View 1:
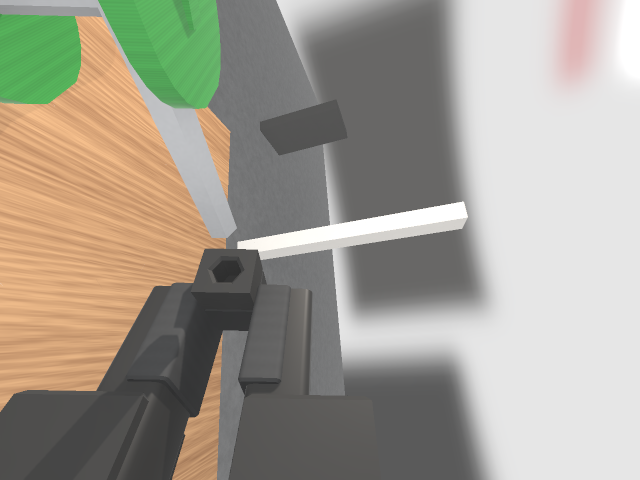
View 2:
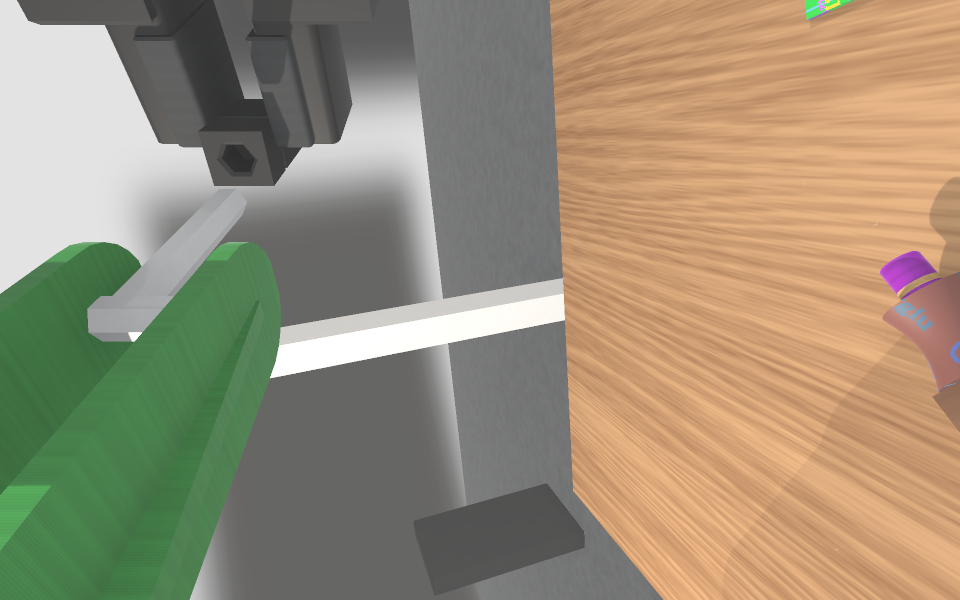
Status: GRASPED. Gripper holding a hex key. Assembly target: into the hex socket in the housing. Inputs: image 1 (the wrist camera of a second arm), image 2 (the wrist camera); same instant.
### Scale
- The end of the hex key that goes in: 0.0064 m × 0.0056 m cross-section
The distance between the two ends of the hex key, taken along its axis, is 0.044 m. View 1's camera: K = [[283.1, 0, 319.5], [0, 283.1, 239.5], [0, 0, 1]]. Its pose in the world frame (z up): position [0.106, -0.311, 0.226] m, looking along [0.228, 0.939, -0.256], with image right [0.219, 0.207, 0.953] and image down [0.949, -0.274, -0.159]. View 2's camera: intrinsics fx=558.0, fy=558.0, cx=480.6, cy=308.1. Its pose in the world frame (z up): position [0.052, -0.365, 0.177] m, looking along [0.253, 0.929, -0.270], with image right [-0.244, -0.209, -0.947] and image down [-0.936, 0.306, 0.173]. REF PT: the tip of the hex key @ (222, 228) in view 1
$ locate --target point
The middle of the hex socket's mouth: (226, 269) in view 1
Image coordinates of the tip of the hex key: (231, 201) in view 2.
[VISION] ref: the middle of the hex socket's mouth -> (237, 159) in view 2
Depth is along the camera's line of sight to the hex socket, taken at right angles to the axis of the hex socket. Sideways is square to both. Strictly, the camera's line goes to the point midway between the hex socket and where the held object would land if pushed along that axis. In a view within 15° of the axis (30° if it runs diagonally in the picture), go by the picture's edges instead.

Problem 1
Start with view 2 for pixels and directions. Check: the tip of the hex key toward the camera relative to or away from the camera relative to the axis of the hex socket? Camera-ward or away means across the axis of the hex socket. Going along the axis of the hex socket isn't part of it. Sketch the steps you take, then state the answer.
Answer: View 2: tip at (231, 201), hex socket at (237, 159)
View 1: tip at (222, 228), hex socket at (226, 269)
Let g be the gap along the axis, d the offset away from view 2's camera, and s the offset to the right in view 2
s ≈ 4.3 mm
In view 2 it looks 7.0 mm out along the axis: 0.51 g + 0.86 d - 0.03 s = 7.0
In view 1 it looks 2.8 mm across the axis (right is positive): 0.98 d - 0.19 s = 2.8
Solving: g = 7.8 mm, d = 3.7 mm
So: Away
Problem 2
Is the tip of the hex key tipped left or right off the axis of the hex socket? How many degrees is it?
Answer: Right, 1°
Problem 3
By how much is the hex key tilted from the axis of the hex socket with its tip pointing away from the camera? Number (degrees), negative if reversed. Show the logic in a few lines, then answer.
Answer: Tip at (231, 201)
30 mm back along its center line: (161, 278)
If it were straight, that would be at (163, 283)
The difference has a component of 3.7 px toward the camera
At about 4.86 px/mm, that's 3.7 / 4.86 = 0.8 mm
Its tail end leans asin(0.8 / 30) = 2° that way, so its tip points away from the camera
So: 2
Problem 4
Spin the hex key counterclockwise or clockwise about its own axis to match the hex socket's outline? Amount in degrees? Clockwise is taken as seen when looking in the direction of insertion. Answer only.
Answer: 0°
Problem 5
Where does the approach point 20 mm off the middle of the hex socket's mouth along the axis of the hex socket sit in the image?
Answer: (197, 201)
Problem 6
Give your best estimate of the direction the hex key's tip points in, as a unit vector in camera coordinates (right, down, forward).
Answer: [0.00, -0.56, 0.83]
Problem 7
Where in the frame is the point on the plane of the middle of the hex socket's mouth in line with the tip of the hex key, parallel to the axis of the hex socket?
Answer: (244, 185)
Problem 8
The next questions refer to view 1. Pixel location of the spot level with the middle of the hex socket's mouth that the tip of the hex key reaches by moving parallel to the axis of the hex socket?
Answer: (230, 249)
